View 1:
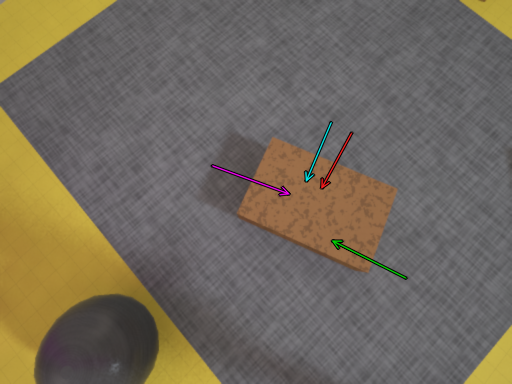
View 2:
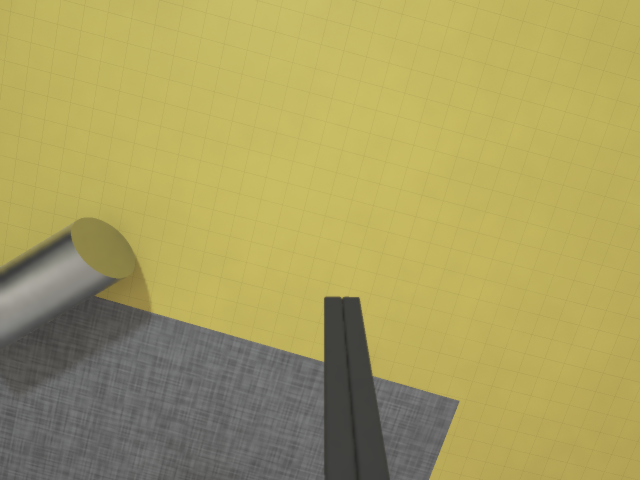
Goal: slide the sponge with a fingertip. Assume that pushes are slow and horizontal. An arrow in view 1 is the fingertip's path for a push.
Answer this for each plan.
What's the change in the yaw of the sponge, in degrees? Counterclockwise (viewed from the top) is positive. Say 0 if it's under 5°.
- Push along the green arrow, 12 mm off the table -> -14
